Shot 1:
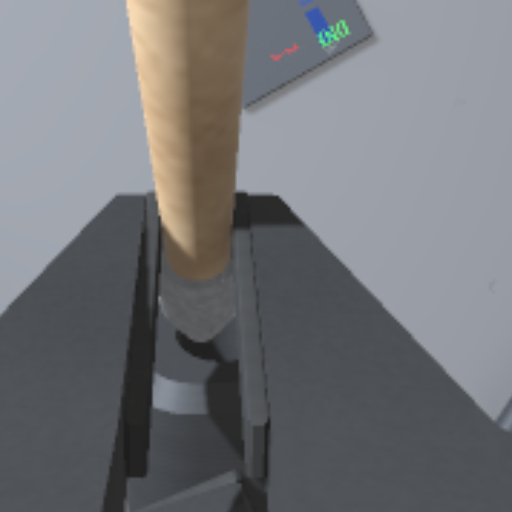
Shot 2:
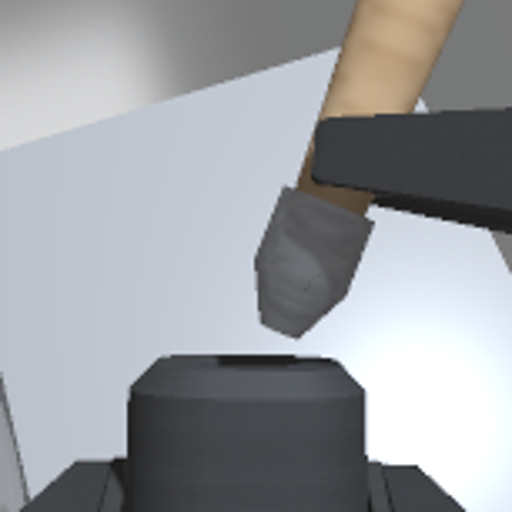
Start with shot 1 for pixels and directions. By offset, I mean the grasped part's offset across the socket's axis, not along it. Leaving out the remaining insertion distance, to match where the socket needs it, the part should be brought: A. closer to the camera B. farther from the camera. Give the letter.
B

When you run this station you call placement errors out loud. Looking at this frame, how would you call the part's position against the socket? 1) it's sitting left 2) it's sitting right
1

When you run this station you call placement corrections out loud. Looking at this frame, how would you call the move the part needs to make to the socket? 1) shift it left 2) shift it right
2

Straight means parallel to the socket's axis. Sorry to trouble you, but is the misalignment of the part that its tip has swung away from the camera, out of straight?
Yes
